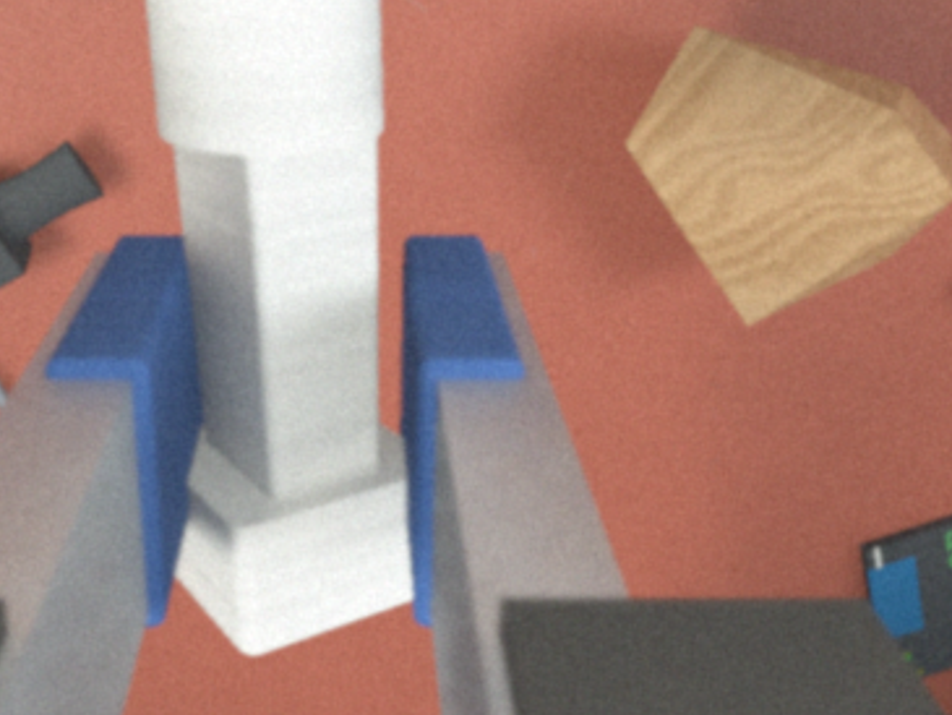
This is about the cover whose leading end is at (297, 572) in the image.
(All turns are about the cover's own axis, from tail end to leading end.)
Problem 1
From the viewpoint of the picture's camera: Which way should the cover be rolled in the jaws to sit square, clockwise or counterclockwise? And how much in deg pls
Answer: 30° clockwise
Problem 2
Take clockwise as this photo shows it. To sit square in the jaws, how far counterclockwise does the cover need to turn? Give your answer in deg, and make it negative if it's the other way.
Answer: -30
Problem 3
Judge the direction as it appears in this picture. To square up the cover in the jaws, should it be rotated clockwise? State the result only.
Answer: yes
